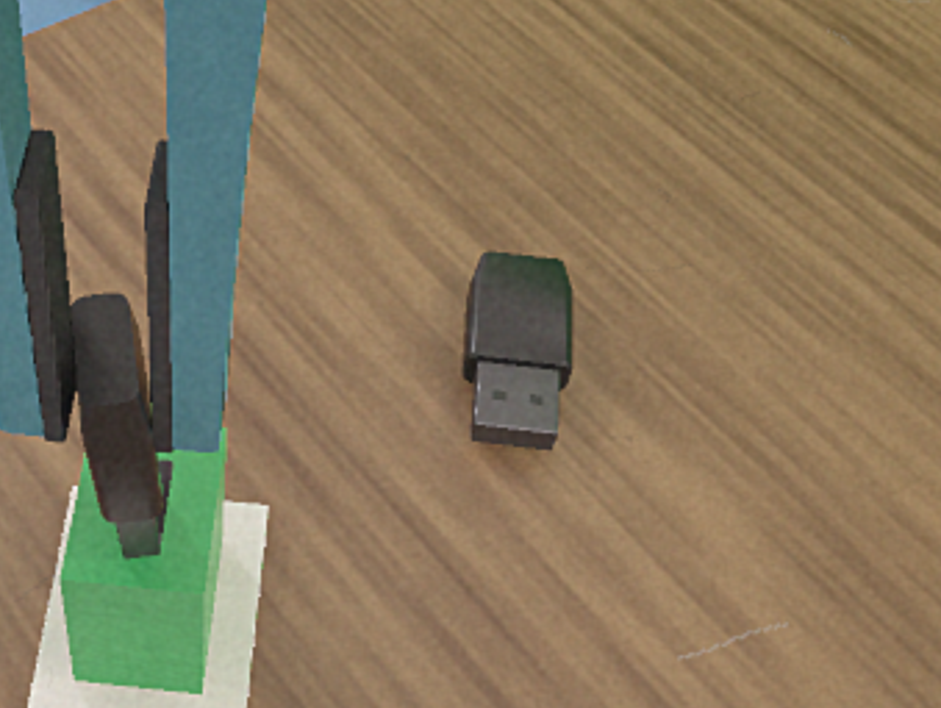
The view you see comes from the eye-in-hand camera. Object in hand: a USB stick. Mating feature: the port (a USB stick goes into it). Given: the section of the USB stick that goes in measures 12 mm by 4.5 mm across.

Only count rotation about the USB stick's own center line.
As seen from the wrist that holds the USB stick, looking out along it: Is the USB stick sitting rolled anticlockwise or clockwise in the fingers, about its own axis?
anticlockwise
